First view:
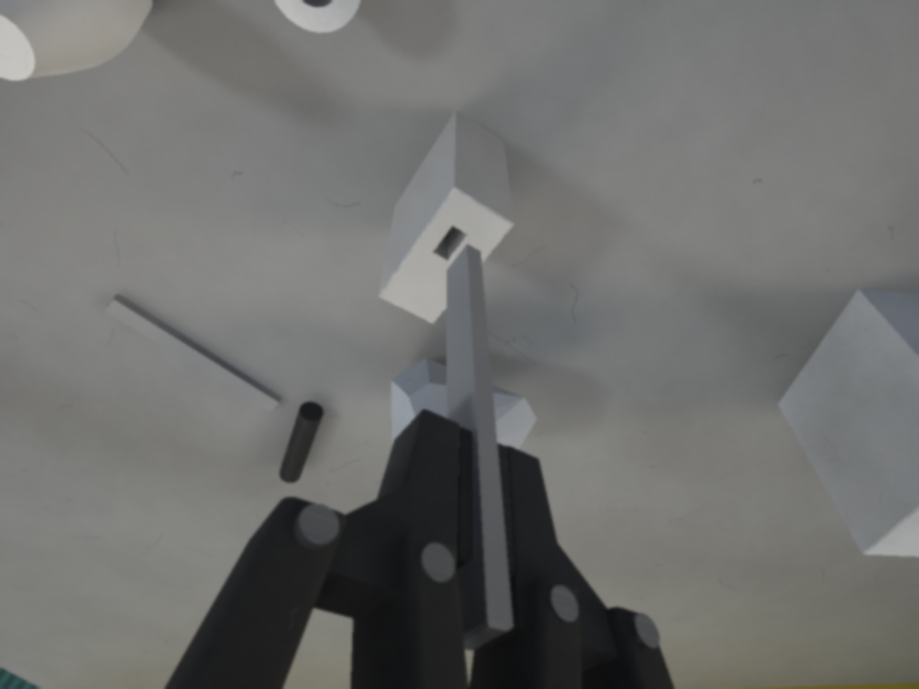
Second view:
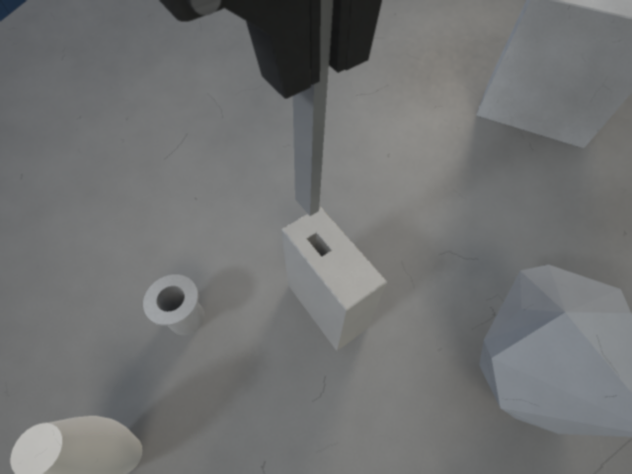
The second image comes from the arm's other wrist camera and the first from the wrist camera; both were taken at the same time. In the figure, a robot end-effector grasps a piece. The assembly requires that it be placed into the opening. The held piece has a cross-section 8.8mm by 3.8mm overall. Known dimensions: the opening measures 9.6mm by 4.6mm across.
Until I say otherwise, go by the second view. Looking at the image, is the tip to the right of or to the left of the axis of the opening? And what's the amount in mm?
left, 4 mm
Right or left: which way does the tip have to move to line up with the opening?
right
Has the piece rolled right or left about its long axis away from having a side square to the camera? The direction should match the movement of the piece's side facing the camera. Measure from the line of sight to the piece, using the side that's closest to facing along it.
right
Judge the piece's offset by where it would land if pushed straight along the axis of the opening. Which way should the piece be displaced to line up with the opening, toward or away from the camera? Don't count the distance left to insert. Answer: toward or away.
toward
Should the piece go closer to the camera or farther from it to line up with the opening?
Closer
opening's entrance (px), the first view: (449, 243)
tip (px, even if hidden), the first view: (463, 259)
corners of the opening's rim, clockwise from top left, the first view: (452, 226), (467, 234), (447, 260), (432, 252)
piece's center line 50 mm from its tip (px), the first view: (470, 427)
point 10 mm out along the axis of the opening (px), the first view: (449, 265)
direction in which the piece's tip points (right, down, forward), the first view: [-0.02, -0.68, 0.73]
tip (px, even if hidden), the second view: (307, 206)
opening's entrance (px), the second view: (319, 244)
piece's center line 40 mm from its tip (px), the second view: (308, 112)
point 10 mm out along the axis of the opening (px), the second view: (319, 230)
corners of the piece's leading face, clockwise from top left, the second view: (297, 200), (303, 196), (317, 211), (310, 215)
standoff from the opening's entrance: 17 mm
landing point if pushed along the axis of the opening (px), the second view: (307, 231)
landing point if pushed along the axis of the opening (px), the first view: (463, 223)
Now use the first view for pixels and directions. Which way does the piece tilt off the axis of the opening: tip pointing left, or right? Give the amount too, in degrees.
left, 1°
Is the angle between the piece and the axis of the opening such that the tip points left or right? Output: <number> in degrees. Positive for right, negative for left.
-1
